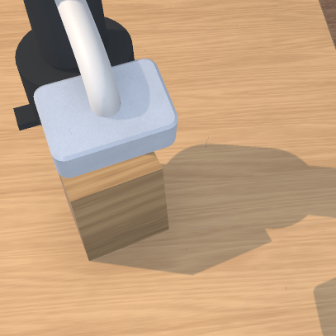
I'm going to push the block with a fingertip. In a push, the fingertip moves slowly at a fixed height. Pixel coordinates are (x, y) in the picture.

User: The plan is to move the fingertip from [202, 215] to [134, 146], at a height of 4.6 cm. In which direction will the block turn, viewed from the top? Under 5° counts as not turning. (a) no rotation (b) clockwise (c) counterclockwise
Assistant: c
